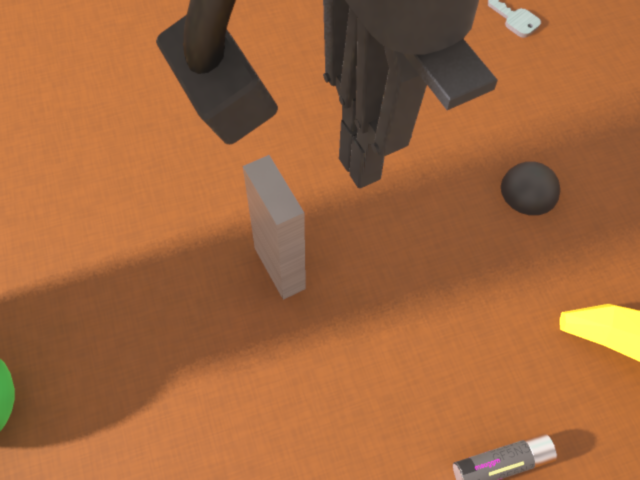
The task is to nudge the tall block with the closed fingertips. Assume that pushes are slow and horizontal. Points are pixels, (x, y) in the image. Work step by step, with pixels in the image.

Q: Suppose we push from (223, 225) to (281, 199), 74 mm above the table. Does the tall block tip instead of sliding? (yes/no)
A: Center of mass: (276, 232)
The push is 74 mm up, and the edge of the base is 7 mm past the center of mass.
Tipping takes table friction over about 0.1, and most tables have more.
Answer: yes
